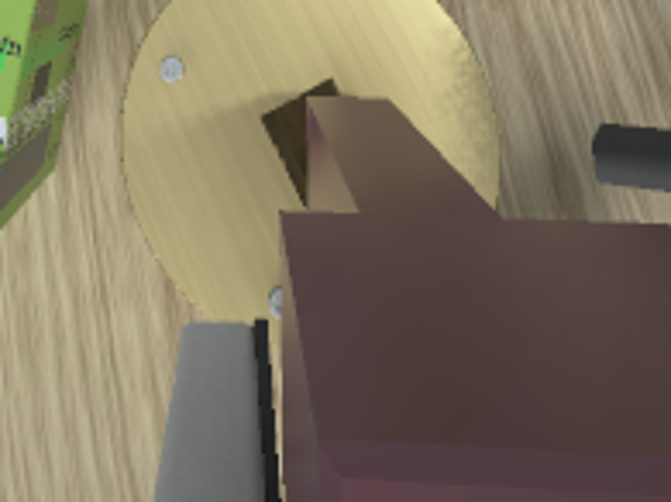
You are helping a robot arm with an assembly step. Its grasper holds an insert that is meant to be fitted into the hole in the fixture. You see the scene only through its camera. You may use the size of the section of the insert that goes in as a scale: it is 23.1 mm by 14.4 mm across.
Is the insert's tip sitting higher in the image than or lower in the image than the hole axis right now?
higher
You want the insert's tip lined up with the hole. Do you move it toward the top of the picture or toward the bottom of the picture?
down
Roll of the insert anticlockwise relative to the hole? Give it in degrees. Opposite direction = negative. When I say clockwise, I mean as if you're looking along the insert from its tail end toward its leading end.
-28
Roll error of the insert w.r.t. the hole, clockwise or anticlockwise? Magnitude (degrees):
28° clockwise
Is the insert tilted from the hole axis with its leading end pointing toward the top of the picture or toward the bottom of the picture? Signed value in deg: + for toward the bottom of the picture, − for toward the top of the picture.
-1
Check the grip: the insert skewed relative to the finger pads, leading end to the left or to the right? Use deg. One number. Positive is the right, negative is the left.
+3
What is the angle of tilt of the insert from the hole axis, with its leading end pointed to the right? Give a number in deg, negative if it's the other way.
-1
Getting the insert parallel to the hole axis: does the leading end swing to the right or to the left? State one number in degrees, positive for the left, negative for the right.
-1
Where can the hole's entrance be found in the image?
x=328, y=159
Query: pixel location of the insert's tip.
x=348, y=166
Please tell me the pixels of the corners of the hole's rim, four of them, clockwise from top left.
x=261, y=117, x=331, y=78, x=397, y=204, x=324, y=245
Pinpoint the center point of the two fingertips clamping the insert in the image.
x=431, y=347
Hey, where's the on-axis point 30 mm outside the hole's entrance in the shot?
x=348, y=208
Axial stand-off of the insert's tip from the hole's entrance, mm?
Hard to tell from nearly end-on: roughly 7 to 25 mm. A side view would settle it.
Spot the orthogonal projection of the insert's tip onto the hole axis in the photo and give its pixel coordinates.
x=334, y=173
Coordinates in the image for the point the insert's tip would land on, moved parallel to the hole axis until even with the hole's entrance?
x=341, y=153
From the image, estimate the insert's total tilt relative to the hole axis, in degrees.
2
